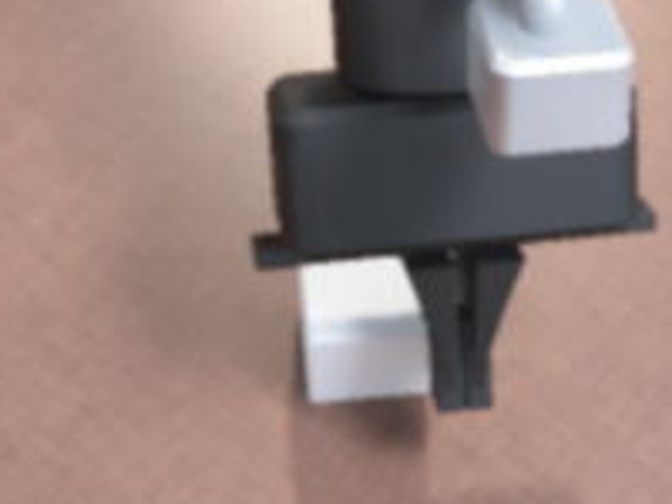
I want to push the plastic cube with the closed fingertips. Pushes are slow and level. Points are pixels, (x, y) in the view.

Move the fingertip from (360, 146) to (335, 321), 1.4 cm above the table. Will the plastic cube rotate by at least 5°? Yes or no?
Yes
